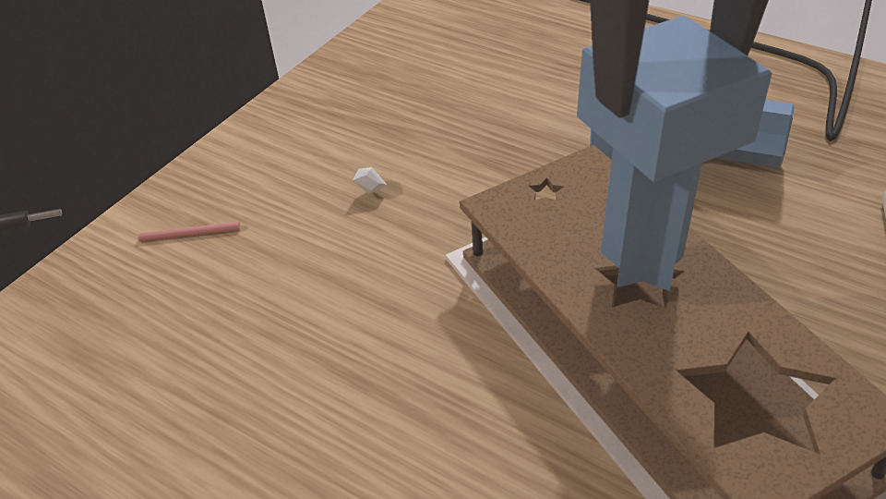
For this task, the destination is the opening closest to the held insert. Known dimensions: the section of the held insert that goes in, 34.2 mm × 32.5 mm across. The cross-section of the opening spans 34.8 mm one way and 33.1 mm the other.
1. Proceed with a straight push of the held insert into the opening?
Yes. It's lined up and straight, so slide it straight in.
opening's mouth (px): (639, 280)
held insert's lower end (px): (641, 266)
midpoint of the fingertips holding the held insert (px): (668, 88)
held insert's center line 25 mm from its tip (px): (649, 221)
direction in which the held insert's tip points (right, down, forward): [0.03, 0.74, 0.68]
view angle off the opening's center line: 45°
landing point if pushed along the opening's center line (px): (640, 280)
